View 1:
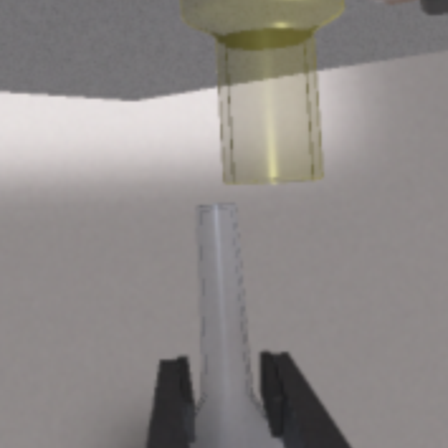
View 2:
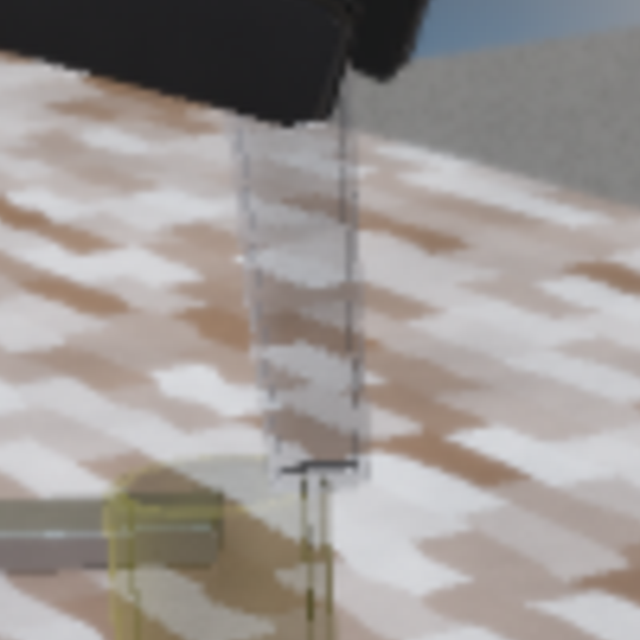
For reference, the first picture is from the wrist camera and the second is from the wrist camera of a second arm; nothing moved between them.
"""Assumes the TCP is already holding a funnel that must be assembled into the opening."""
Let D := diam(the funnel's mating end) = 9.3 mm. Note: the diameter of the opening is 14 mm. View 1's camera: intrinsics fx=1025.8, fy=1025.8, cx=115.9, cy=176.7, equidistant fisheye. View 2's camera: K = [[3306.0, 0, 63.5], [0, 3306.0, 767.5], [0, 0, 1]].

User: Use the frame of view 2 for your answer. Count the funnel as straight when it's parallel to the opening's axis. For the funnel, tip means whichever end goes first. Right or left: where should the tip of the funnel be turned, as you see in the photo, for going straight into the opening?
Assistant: left
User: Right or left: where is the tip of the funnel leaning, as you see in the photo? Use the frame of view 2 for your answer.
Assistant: right
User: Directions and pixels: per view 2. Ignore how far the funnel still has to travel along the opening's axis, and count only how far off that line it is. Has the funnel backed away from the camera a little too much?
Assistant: No
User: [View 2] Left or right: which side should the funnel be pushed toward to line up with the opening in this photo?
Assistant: left
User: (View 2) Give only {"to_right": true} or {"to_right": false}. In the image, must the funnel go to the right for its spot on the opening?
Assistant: {"to_right": false}
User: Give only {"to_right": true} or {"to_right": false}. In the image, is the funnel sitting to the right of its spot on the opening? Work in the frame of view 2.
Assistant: {"to_right": true}
